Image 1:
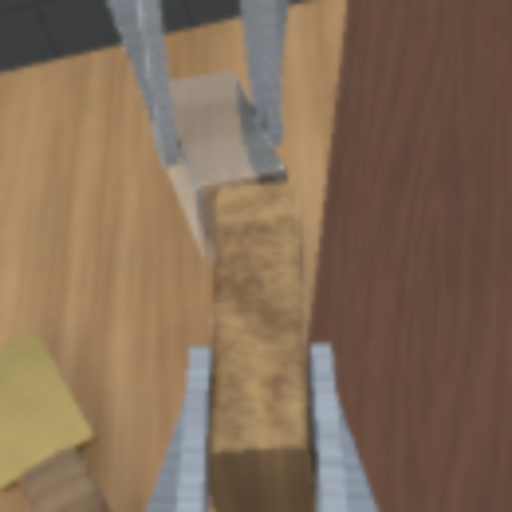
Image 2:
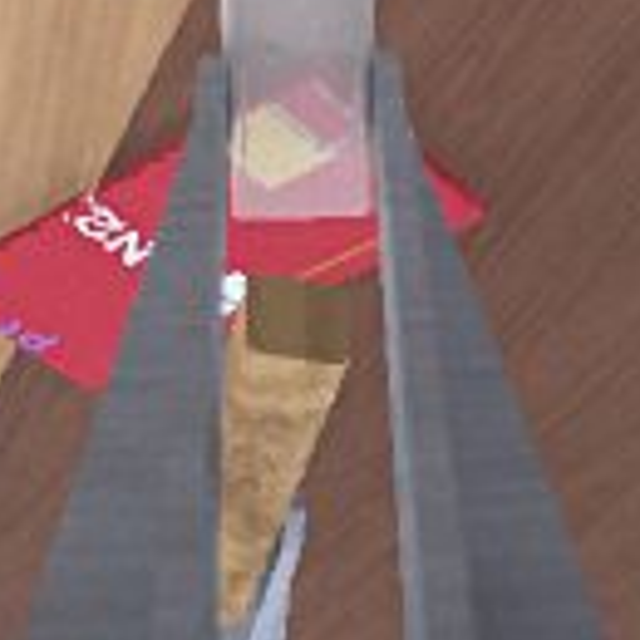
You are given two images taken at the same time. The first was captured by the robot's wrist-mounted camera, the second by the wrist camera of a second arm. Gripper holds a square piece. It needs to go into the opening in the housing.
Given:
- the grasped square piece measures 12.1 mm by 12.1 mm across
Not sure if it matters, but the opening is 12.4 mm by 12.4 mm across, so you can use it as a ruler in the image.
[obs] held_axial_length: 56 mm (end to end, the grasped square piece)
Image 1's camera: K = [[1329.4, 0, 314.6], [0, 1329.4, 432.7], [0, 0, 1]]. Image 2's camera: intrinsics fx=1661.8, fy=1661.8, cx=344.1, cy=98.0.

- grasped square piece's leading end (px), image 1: (259, 219)
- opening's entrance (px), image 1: (244, 215)
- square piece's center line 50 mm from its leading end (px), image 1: (261, 451)
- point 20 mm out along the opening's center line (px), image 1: (277, 286)
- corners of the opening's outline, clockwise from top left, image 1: (203, 190), (279, 175), (284, 240), (211, 255)
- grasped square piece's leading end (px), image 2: (298, 317)
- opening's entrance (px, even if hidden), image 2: (300, 171)
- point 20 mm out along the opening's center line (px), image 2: (303, 290)
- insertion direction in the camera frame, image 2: [0.00, -0.74, -0.67]
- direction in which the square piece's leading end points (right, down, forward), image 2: [0.25, -0.72, -0.64]
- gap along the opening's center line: 14.7 mm
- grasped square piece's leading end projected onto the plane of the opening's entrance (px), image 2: (295, 228)
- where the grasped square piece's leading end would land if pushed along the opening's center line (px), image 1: (235, 169)
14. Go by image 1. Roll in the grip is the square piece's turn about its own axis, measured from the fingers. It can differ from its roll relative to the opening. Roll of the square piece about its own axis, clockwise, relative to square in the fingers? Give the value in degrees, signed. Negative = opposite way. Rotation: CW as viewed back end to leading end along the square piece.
-5
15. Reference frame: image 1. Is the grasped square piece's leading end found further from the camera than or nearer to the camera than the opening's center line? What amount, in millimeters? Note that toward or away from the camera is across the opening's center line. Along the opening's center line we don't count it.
nearer, 8.6 mm
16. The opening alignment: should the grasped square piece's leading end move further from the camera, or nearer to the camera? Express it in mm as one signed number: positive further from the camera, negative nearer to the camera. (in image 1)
8.6
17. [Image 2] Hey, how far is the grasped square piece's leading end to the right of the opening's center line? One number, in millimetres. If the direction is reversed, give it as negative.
-0.7
